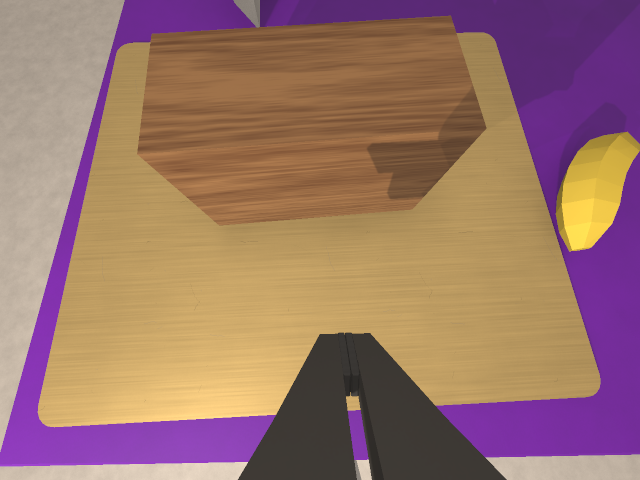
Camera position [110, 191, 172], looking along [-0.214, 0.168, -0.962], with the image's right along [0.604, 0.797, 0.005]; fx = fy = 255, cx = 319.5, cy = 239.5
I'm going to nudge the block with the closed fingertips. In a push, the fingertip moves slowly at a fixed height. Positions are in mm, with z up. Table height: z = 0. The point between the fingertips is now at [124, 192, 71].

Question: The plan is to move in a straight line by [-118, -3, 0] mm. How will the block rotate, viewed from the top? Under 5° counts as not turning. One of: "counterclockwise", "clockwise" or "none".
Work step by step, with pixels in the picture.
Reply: The push goes from [344, 342] to [182, 131].
In the picture, it goes mostly up.
The center of mass is at [311, 141]. Projected to the push's height, it's at [310, 104].
The push's line passes left of the center of mass.
Pushing up, left of the center of mass, turns it clockwise.
Answer: clockwise

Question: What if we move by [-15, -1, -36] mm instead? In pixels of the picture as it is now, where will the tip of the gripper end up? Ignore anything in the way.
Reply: [319, 310]

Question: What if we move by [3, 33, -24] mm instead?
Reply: [396, 296]

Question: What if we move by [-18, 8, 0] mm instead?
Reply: [331, 289]

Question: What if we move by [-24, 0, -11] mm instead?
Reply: [307, 291]

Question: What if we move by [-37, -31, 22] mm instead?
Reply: [191, 311]

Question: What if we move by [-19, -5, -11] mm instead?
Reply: [305, 309]

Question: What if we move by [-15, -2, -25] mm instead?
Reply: [316, 311]
